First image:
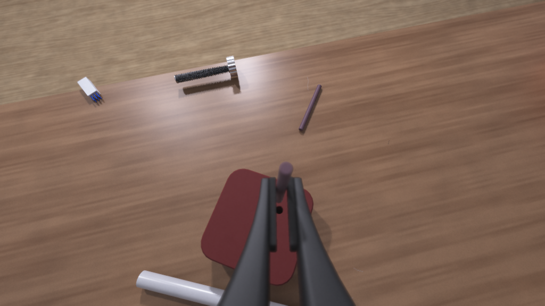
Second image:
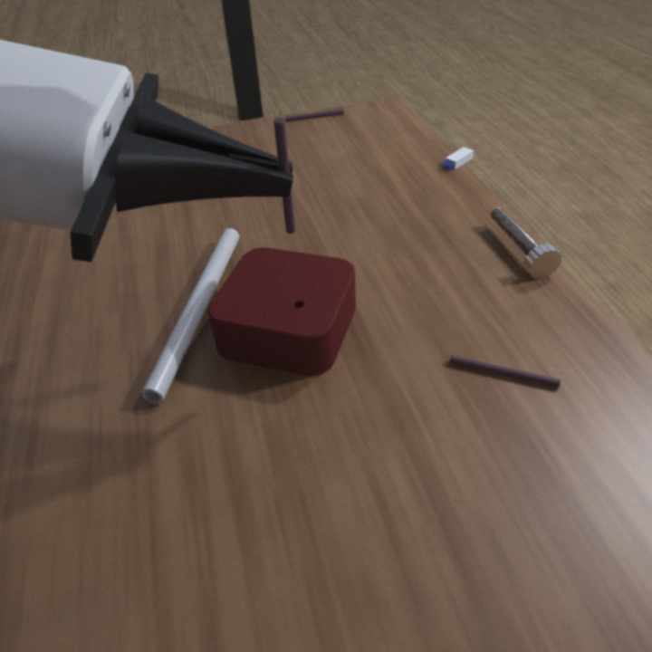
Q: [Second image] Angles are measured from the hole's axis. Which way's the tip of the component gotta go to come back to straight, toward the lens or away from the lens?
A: Toward

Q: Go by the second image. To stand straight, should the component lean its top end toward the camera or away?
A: away

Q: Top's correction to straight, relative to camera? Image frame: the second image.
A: 3° away from the camera.
